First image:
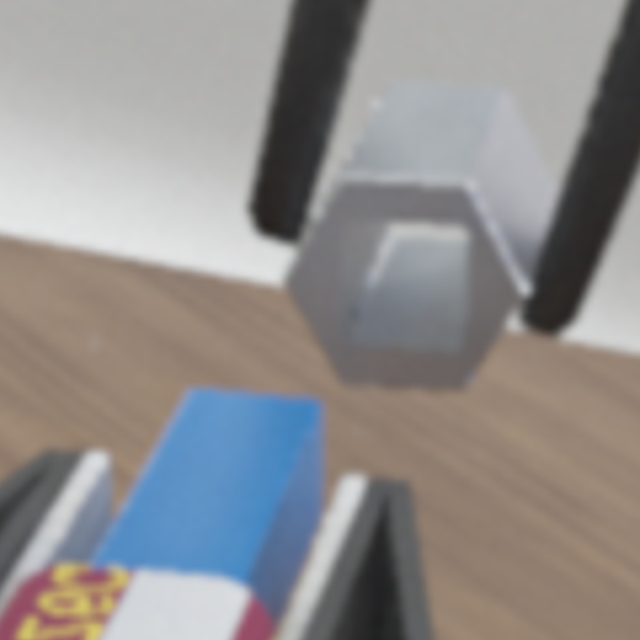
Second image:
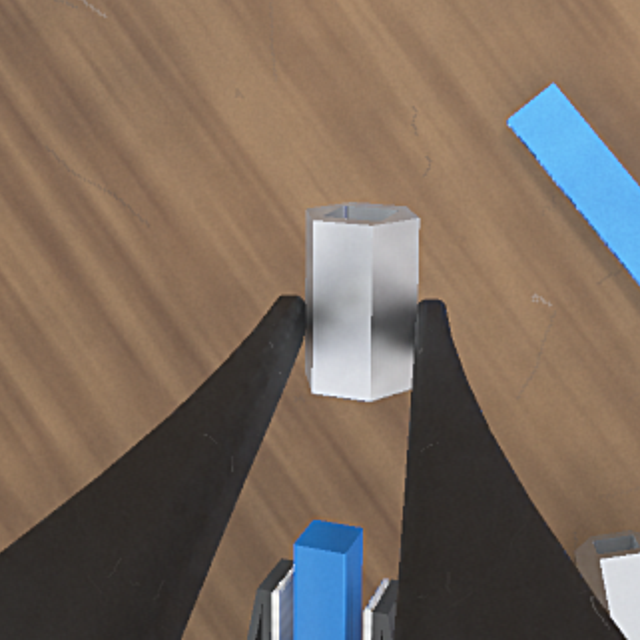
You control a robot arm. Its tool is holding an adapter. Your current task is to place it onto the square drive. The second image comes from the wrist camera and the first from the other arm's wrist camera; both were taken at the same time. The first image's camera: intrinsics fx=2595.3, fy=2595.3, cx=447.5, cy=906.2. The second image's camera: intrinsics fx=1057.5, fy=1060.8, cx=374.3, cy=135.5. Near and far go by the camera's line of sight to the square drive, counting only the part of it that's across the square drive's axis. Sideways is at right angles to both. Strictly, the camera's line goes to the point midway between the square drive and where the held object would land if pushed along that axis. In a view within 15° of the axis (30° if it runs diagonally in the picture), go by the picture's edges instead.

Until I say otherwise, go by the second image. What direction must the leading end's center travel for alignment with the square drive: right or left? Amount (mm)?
left, 4.9 mm
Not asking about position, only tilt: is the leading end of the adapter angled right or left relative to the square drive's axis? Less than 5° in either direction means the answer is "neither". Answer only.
neither
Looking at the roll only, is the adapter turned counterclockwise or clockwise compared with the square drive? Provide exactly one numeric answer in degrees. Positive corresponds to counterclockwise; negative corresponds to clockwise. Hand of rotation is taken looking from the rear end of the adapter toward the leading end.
-1
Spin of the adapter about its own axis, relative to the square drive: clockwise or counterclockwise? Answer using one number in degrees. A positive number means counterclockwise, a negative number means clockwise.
-1
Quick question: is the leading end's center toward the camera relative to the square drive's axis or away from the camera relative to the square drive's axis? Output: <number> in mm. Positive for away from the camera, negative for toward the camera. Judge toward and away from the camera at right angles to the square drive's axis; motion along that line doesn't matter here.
-5.0
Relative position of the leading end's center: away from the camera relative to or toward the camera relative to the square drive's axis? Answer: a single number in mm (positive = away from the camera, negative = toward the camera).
-5.0
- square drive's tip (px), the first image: (254, 459)
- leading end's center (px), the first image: (403, 286)
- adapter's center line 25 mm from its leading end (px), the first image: (441, 193)
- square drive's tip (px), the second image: (329, 536)
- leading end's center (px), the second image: (359, 381)
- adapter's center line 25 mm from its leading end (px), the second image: (361, 232)
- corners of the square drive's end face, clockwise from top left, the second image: (313, 519), (363, 528), (345, 554), (293, 544)
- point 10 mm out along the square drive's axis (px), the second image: (329, 481)
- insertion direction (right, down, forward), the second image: [-0.01, 0.99, 0.12]
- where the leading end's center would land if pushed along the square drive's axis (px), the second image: (357, 550)
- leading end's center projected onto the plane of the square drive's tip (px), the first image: (346, 425)
